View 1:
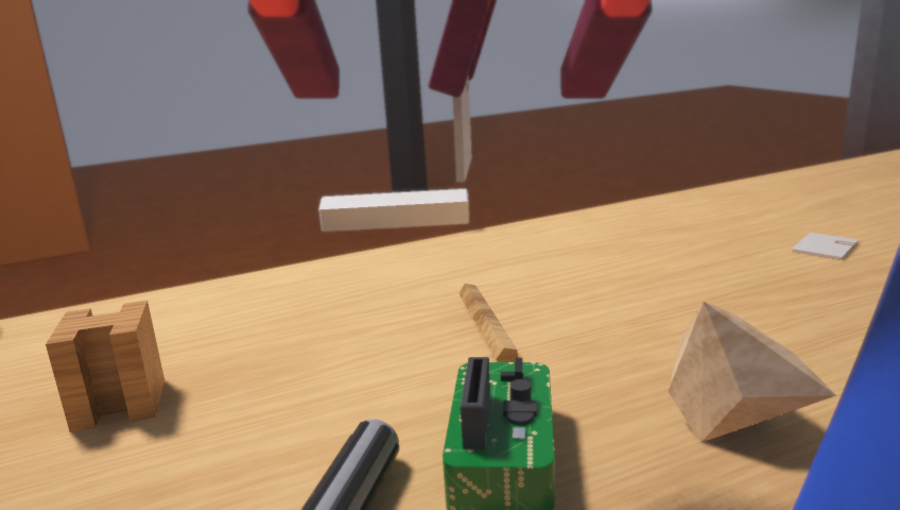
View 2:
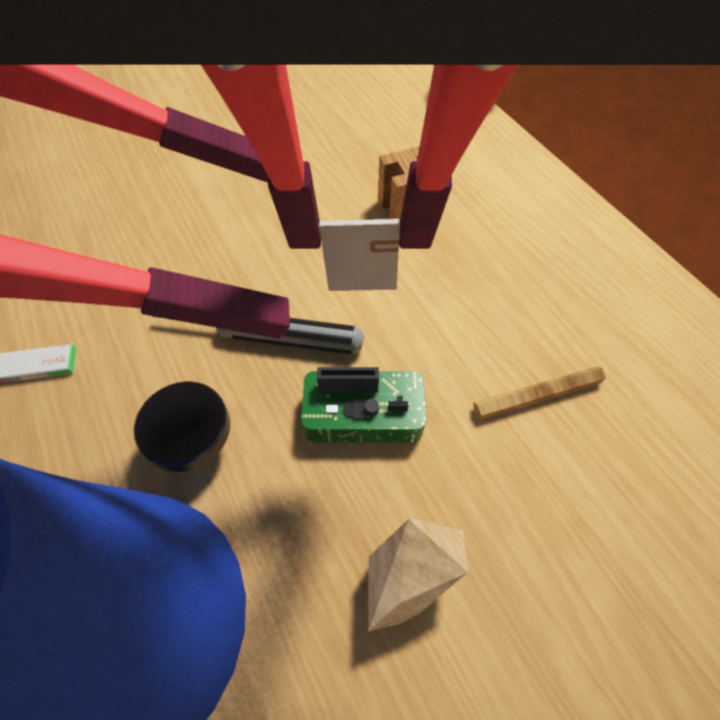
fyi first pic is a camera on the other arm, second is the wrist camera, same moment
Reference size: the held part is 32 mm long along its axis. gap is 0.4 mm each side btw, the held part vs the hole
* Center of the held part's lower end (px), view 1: (464, 170)
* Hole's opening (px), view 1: (475, 379)
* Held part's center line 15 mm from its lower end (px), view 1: (462, 114)
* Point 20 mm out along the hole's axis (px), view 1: (472, 316)
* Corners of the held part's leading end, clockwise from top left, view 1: (464, 159), (471, 158), (464, 182), (456, 182)
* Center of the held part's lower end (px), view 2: (362, 288)
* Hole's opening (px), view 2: (348, 372)
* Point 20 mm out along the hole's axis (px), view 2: (347, 349)
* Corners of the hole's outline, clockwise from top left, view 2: (320, 369), (375, 369), (375, 375), (320, 375)
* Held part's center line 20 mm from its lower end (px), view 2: (360, 249)
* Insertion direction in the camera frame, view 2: [0.00, 0.50, 0.87]
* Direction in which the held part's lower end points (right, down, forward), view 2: [0.04, 0.49, 0.87]
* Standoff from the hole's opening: 60 mm
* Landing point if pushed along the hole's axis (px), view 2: (362, 371)
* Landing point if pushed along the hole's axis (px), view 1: (474, 368)
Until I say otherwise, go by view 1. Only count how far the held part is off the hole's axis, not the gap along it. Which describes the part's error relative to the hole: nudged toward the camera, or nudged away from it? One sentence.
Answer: It's nudged away from the camera.
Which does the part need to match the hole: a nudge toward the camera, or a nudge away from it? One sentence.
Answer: It needs a nudge toward the camera.
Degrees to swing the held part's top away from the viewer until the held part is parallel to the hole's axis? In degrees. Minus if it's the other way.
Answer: 2
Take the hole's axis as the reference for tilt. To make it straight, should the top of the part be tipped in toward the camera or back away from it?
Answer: It should be tipped 2 degrees back away from the camera.
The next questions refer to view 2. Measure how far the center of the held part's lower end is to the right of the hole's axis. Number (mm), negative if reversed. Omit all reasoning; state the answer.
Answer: 6
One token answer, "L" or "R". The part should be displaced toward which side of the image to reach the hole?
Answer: L
